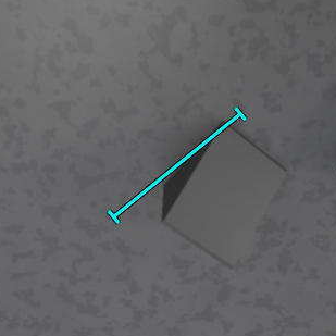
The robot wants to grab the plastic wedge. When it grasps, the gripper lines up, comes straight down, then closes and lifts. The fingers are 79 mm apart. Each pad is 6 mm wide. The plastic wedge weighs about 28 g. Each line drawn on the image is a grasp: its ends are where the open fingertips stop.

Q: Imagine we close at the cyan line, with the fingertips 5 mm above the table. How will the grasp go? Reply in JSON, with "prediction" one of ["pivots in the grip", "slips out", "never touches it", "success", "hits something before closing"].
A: {"prediction": "slips out"}
